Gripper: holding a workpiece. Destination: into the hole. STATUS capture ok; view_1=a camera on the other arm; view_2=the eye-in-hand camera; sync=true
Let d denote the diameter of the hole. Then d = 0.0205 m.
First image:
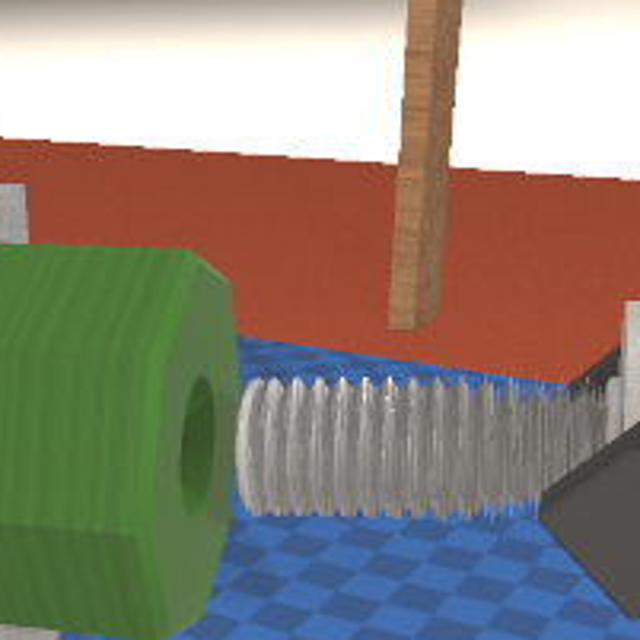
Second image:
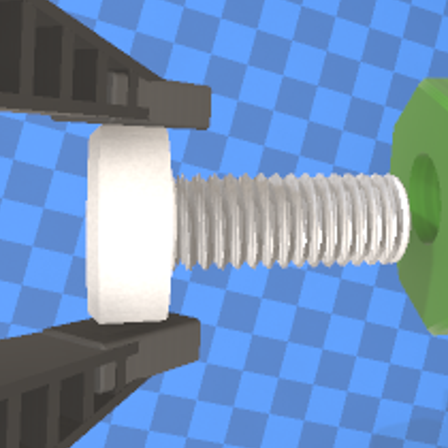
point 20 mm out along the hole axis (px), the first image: (340, 458)
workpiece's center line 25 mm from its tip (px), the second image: (282, 220)

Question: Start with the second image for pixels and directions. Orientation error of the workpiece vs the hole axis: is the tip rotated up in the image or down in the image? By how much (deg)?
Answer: 2 deg down

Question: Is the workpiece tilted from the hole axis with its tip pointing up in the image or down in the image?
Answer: down

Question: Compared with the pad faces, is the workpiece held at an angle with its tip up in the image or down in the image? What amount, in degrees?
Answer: 2 deg up
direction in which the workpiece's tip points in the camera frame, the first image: [-0.94, -0.05, 0.32]
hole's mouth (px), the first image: (198, 447)
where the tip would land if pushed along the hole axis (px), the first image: (205, 443)
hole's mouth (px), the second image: (424, 198)
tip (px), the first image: (251, 447)
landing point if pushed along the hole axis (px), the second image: (423, 217)
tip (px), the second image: (394, 218)
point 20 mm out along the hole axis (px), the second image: (335, 203)

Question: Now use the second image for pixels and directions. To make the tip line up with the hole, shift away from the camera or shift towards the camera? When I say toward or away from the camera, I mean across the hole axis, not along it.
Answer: towards

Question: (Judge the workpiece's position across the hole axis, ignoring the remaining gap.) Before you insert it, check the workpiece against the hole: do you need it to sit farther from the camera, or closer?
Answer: Closer

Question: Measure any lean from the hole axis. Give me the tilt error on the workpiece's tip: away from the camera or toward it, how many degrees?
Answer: Away from the camera, 5°
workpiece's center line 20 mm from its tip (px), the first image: (393, 448)

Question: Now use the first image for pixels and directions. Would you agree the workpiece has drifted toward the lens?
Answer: No

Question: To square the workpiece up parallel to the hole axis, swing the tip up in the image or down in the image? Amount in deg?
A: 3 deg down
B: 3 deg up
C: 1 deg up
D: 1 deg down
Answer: B

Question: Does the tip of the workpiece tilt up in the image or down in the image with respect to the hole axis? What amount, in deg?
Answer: 3 deg down

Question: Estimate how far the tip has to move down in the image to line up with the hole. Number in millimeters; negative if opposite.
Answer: 1
